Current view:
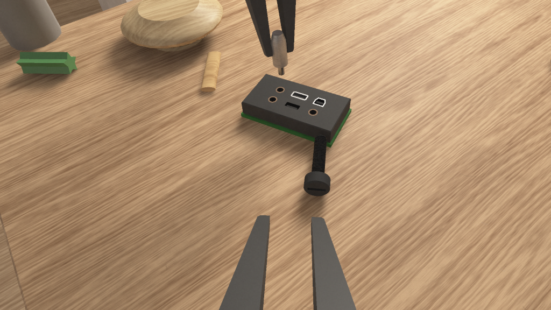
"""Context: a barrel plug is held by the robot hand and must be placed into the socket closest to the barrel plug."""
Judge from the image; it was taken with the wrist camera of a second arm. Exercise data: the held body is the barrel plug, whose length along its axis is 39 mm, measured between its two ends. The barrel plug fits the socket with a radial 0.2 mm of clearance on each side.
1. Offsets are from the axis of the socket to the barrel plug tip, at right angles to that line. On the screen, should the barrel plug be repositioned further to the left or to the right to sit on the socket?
It should be repositioned further to the left.
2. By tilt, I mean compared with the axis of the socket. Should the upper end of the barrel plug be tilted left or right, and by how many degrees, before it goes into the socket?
Right, 2 degrees
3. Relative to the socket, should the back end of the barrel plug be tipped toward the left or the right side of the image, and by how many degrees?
Toward the right side, 2 degrees
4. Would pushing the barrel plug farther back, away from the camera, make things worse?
No
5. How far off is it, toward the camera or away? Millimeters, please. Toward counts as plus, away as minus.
+3.9 mm
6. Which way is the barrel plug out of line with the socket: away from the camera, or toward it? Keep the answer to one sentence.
It is out of line toward the camera.
